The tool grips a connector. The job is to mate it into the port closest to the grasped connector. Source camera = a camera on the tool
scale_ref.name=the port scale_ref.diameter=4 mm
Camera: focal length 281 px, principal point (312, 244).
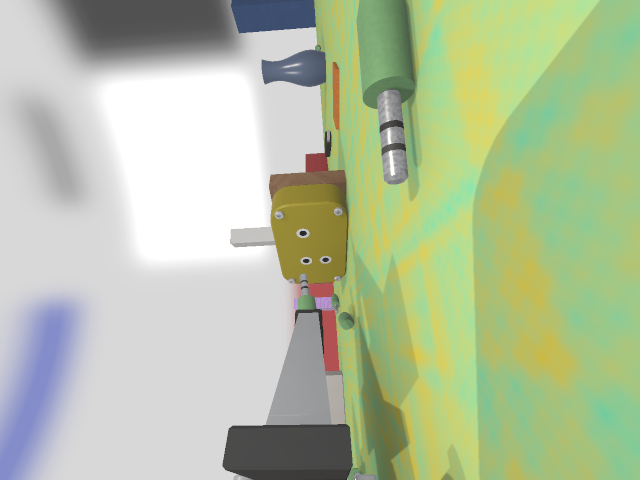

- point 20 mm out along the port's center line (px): (303, 261)
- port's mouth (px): (303, 233)
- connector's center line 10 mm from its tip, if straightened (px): (303, 293)
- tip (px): (303, 275)
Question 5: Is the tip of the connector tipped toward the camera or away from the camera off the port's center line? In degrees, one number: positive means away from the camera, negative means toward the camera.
+2
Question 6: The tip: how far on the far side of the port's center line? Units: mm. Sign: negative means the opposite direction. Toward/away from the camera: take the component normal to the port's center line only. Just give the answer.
0.0
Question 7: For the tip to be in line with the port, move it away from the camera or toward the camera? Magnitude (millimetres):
0.0 mm
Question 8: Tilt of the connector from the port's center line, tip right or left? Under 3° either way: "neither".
left
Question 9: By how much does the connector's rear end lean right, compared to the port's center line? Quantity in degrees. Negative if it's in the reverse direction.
+6
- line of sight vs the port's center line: 44°
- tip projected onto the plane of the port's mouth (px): (303, 233)
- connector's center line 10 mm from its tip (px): (305, 292)
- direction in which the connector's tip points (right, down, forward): [-0.12, -0.70, 0.70]
